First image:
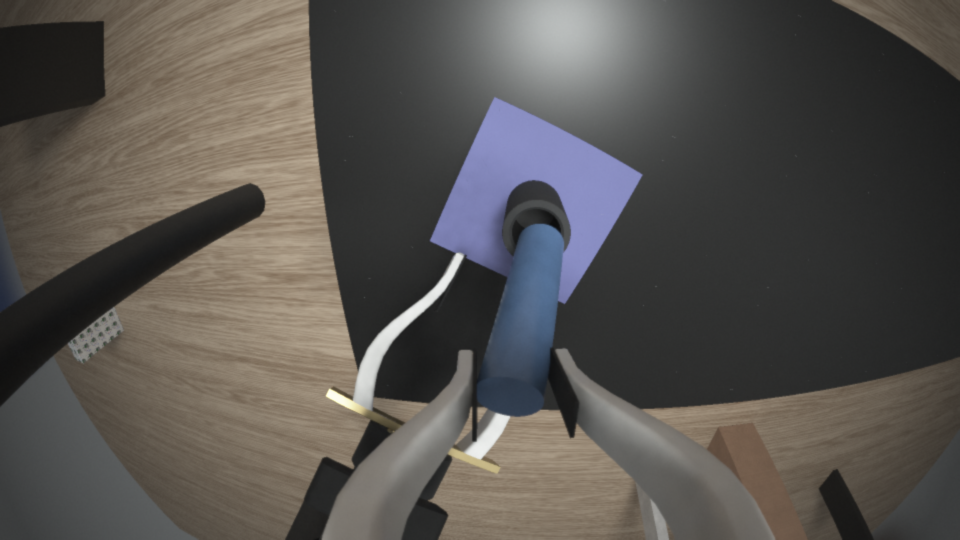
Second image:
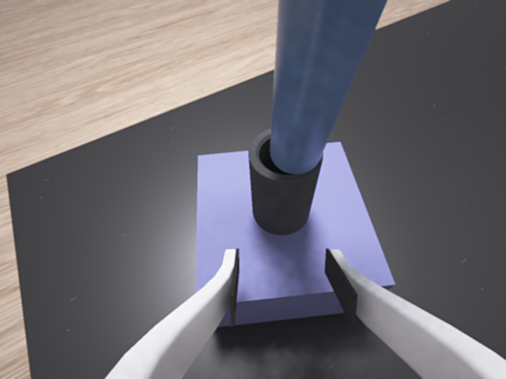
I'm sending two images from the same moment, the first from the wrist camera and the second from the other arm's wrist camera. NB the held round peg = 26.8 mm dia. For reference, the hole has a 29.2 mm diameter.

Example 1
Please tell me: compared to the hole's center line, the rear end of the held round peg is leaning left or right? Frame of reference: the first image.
left

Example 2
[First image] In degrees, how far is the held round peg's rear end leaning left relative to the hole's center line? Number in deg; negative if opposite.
9

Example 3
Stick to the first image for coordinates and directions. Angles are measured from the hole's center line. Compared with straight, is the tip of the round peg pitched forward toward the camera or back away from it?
The tip is pitched forward toward the camera.

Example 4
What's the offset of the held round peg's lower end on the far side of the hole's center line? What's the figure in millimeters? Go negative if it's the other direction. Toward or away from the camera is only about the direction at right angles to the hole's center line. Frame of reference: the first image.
5

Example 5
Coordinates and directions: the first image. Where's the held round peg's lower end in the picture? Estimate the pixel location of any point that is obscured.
(541, 243)

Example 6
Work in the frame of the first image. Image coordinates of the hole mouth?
(536, 233)

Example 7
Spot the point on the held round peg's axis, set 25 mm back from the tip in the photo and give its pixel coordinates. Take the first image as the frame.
(536, 269)

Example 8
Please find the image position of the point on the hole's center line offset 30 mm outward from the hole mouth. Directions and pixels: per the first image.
(538, 252)

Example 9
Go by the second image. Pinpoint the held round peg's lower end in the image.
(295, 150)

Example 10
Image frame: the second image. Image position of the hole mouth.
(285, 151)

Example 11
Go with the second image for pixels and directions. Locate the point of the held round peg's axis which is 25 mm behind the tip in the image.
(301, 124)

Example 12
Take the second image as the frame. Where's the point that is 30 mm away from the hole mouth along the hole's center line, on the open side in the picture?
(289, 106)

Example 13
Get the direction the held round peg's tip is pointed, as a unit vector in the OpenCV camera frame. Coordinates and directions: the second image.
[0.03, 0.35, 0.94]

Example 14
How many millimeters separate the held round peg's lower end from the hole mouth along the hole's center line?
4 mm

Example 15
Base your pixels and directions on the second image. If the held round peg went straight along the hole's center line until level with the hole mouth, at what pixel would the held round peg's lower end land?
(294, 155)

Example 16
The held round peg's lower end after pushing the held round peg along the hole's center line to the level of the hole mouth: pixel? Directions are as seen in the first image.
(540, 241)
